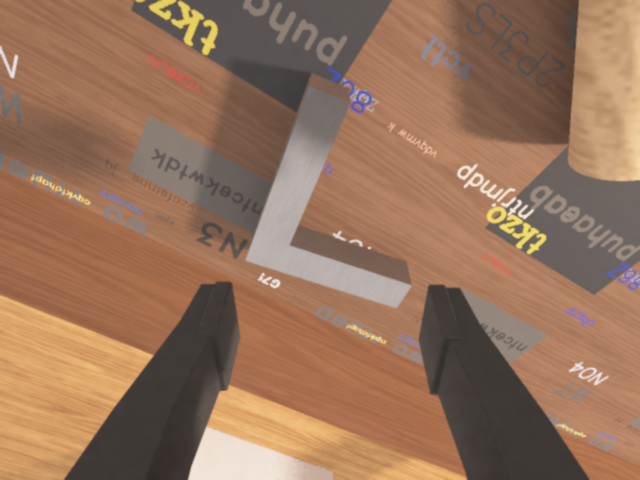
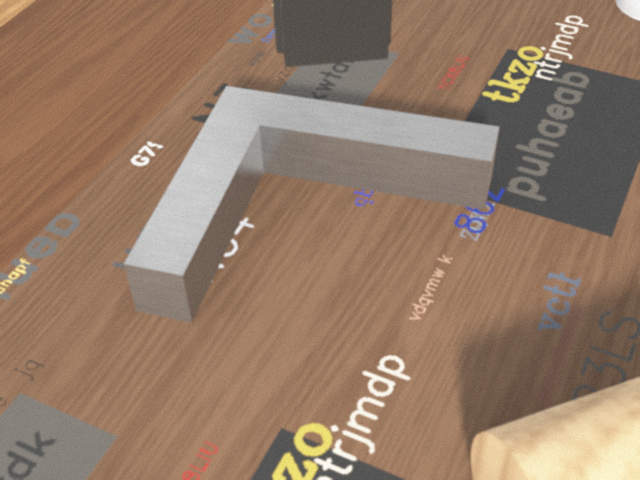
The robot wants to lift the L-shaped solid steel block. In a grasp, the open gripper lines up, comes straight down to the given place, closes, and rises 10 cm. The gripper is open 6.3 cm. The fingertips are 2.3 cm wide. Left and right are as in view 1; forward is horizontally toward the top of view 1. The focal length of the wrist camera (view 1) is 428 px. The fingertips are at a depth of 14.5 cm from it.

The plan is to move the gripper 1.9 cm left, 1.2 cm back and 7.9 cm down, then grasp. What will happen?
It's held firmly, and lifts cleanly.
